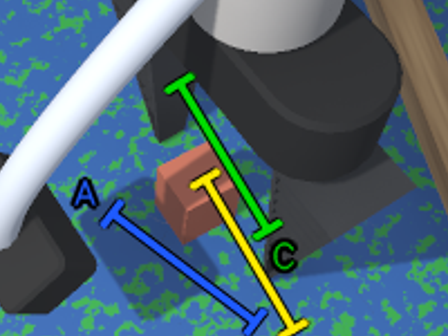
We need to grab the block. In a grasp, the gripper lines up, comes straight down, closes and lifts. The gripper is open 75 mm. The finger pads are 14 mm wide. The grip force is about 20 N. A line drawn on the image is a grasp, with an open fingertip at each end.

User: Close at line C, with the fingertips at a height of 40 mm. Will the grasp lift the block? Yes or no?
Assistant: No
